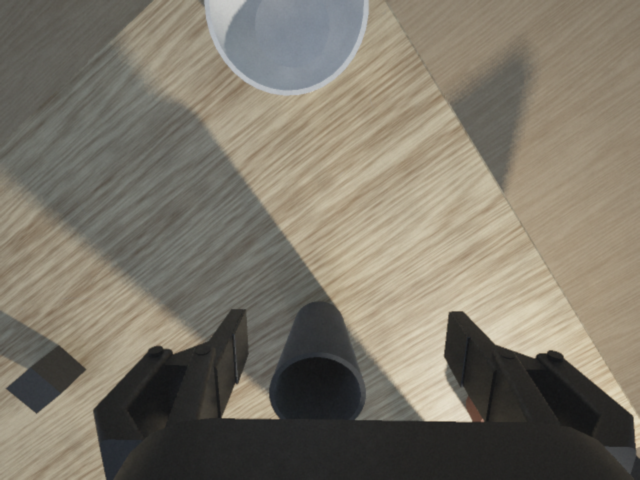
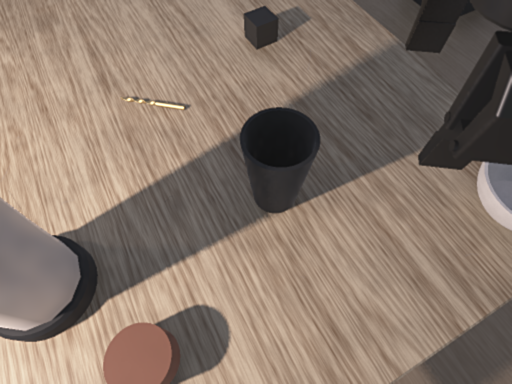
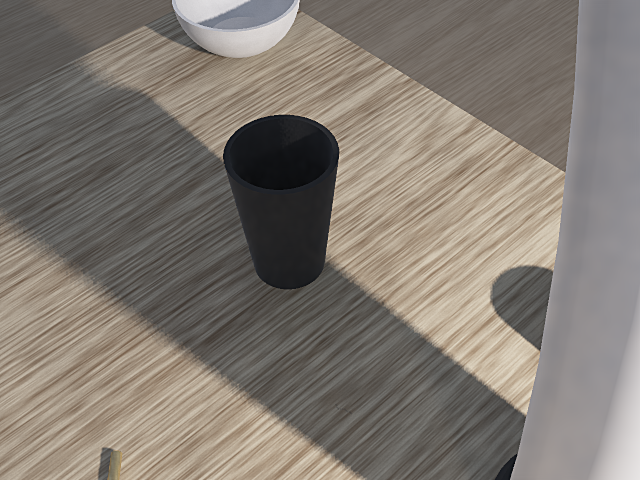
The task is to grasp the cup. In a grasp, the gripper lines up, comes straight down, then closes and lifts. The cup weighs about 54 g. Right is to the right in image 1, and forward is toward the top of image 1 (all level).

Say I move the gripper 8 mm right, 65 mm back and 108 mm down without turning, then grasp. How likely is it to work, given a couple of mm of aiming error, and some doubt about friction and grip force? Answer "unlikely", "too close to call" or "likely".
unlikely

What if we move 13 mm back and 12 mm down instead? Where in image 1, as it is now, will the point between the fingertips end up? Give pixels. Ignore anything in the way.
(344, 345)

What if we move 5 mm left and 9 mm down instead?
(334, 322)
